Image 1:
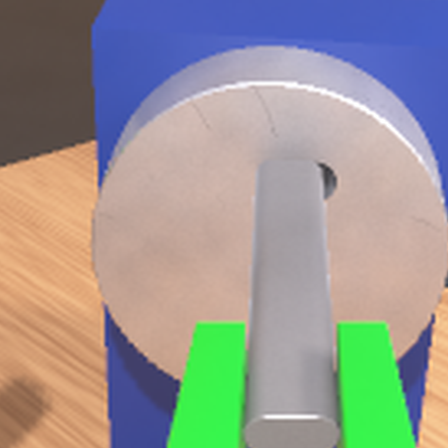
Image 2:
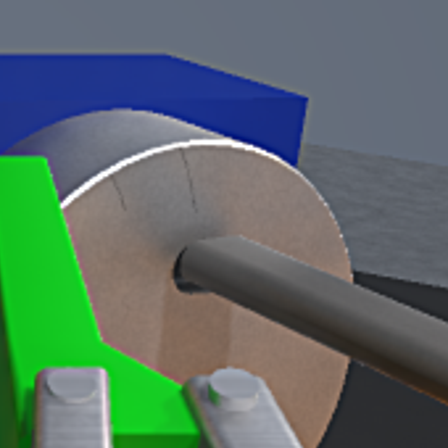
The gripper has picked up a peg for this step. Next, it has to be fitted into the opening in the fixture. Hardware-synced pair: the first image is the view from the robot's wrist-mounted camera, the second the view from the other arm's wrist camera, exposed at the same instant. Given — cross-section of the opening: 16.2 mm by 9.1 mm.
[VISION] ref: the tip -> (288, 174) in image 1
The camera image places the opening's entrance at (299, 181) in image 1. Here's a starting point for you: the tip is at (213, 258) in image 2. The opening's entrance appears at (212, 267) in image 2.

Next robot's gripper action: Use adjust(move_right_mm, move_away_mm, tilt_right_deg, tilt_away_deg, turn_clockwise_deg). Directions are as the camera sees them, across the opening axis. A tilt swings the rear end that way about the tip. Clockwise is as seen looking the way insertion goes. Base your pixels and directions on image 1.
adjust(2.2, 2.4, -2, 0, 3)
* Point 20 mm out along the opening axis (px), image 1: (297, 222)
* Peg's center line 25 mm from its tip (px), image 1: (289, 227)
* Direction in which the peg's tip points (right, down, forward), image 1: [-0.01, -0.56, 0.83]
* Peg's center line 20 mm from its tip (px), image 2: (299, 296)
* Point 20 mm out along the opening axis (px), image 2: (295, 306)
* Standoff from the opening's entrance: 2.4 mm
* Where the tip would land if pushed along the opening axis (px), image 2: (204, 253)
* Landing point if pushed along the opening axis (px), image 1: (289, 170)
